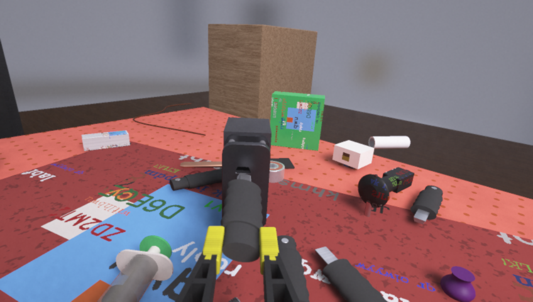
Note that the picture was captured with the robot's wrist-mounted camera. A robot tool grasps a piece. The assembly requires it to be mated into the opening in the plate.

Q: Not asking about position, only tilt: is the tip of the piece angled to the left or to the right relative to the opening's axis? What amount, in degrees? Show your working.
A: Tip at (244, 176)
50 mm back along its center line: (242, 216)
If it were straight, that would be at (241, 217)
The difference has a component of 0.9 px to the right
At about 1.86 px/mm, that's 0.9 / 1.86 = 0.5 mm
Its back end leans asin(0.5 / 50) = 1° that way, so its tip points to the left
Answer: Left, 1°
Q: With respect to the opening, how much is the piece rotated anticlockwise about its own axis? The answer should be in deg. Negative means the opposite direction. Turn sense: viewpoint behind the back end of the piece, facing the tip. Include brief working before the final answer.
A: Across its tip, its midline runs from (238, 174) to (251, 178)
Matched to the opening, that would run from (238, 176) to (251, 176)
So it's rolled about 15° clockwise
Answer: -15
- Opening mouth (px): (242, 170)
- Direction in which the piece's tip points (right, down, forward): [-0.05, -0.34, 0.94]
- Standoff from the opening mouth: 6.0 mm
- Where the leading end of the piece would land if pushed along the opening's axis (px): (245, 172)
